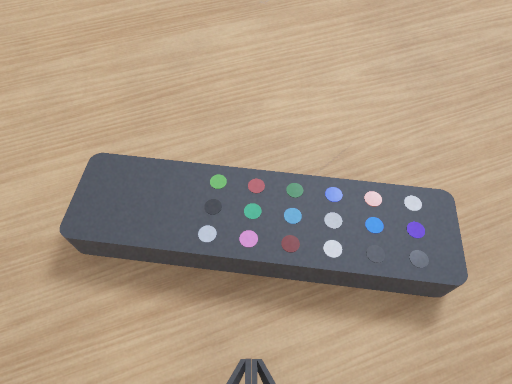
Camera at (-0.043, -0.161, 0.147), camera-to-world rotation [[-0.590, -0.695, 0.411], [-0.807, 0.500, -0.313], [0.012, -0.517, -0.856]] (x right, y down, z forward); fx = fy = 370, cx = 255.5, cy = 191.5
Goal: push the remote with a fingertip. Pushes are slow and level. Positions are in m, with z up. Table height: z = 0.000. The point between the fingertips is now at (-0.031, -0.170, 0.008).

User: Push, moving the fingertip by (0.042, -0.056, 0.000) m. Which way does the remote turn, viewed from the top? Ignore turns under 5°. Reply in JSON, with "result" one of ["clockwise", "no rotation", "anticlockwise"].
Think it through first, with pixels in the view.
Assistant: The push goes from (251, 364) to (298, 196).
In the view, it goes mostly up.
The center of mass is at (262, 221).
The push's line passes right of the center of mass.
Pushing up, right of the center of mass, turns it counterclockwise.
Answer: {"result": "anticlockwise"}
